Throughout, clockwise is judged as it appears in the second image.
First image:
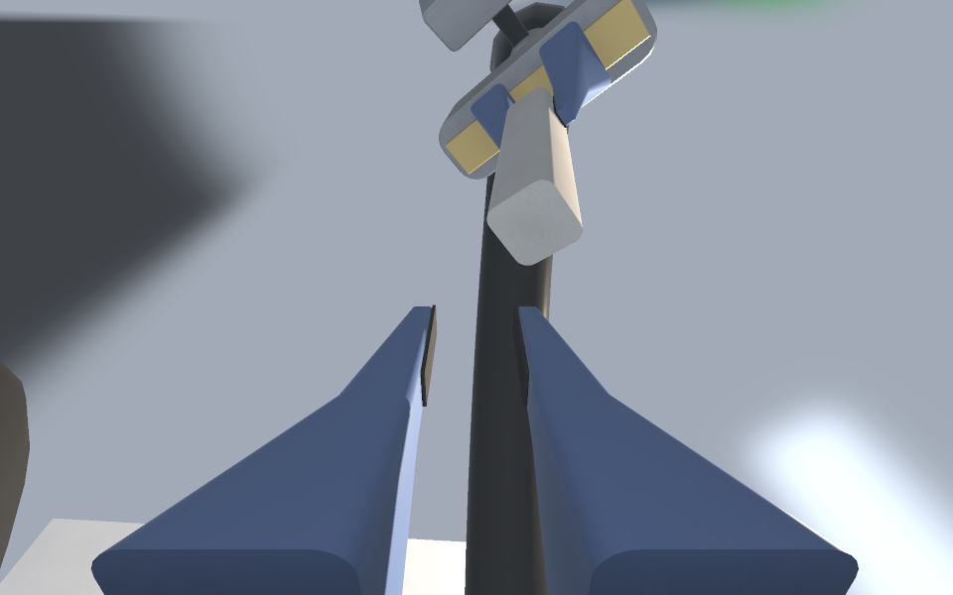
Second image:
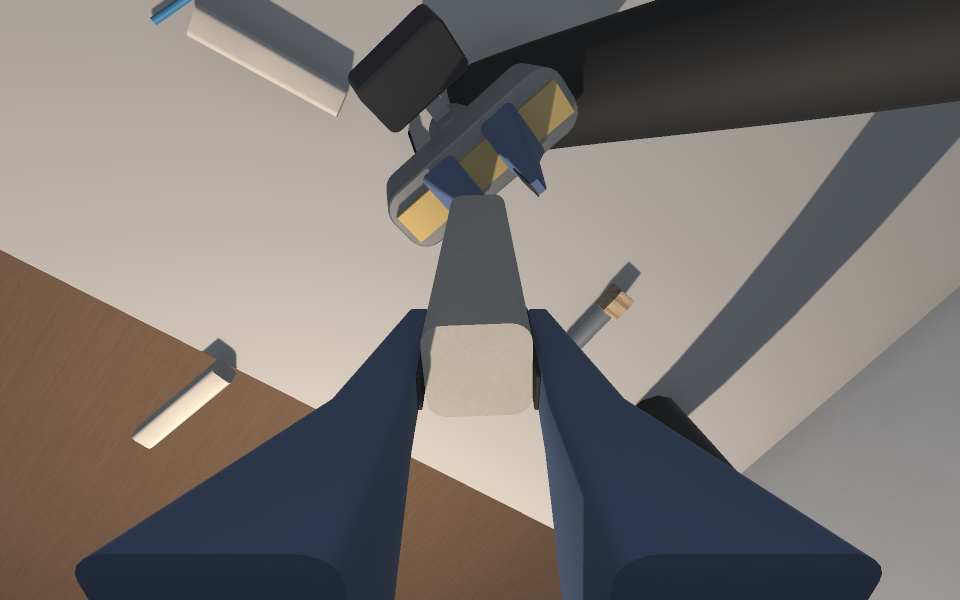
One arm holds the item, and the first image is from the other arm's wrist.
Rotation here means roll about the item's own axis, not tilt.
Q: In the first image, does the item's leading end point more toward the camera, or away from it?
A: toward
